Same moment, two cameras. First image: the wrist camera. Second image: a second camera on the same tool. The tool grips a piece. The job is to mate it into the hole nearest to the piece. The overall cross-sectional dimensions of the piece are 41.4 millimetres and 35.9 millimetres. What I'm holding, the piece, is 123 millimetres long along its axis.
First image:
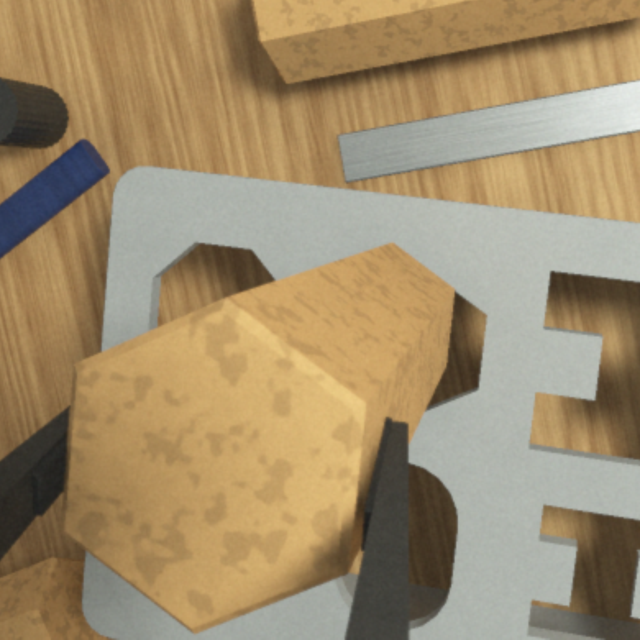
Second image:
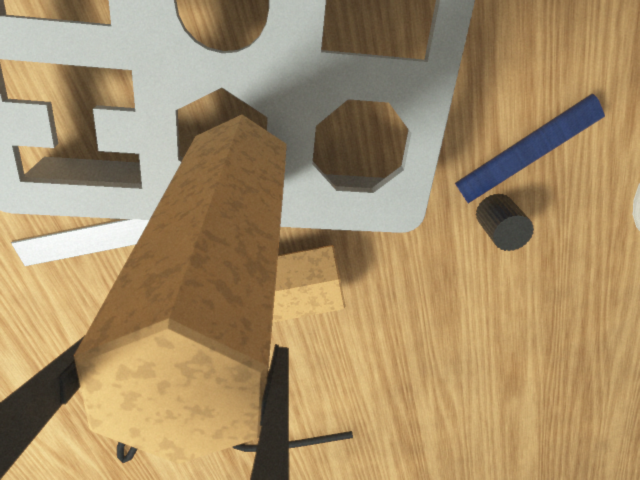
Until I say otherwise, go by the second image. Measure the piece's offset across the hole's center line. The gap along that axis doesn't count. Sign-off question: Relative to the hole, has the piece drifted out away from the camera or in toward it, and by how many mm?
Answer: Out away from the camera, 5.5 mm

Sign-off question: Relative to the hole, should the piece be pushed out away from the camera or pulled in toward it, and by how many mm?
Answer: In toward the camera, 5.5 mm

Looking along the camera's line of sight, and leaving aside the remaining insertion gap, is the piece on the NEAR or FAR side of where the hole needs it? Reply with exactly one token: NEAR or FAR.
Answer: FAR

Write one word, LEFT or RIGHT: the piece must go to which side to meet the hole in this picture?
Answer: LEFT

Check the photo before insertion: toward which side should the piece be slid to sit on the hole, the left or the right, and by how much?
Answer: The left, 9.6 mm

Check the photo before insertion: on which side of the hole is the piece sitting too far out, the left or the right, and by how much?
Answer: The right, 9.6 mm

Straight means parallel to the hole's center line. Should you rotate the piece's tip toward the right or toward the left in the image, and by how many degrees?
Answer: Toward the left, 3°

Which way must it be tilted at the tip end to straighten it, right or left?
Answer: left
